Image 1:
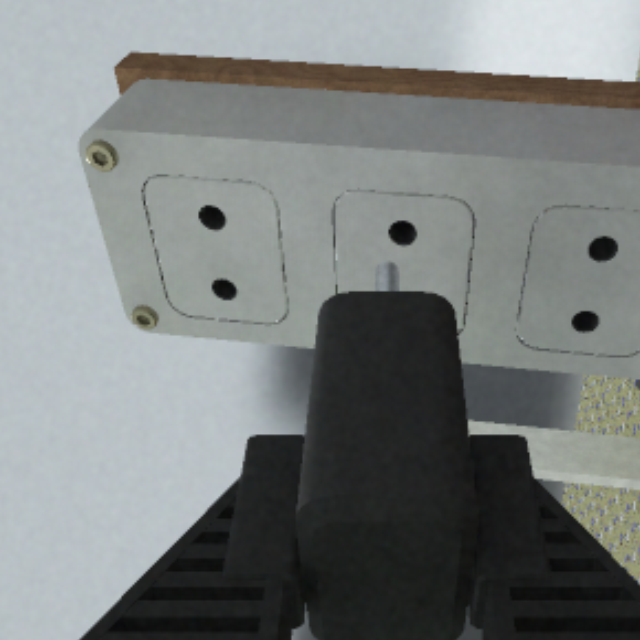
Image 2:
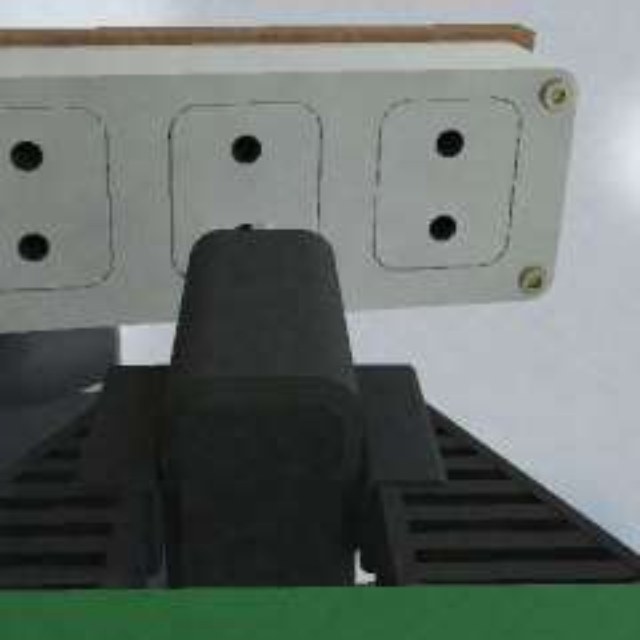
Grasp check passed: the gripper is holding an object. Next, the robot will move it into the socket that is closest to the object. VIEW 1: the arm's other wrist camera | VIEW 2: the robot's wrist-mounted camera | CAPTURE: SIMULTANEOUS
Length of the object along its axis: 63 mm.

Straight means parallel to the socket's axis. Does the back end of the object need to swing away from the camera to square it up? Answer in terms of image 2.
Yes

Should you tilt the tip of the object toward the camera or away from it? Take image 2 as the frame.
toward

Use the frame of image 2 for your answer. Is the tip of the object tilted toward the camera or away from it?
away

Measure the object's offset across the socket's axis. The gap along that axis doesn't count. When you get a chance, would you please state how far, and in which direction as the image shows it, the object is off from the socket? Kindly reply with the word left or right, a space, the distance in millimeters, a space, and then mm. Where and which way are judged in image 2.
left 2.1 mm

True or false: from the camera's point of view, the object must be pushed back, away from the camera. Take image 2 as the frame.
False

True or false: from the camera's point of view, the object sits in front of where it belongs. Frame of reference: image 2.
False

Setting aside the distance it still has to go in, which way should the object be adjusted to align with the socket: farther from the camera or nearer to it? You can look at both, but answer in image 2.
Nearer

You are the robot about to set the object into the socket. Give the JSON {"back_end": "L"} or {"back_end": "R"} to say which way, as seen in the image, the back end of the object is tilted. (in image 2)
{"back_end": "L"}
